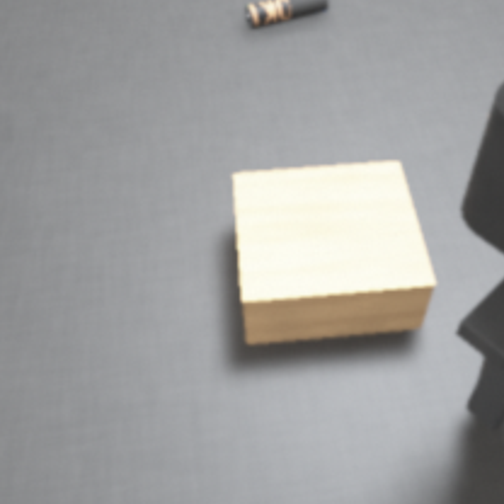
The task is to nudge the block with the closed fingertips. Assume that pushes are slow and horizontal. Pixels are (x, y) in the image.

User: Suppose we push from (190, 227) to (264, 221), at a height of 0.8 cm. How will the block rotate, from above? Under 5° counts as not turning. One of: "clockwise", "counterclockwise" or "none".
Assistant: clockwise
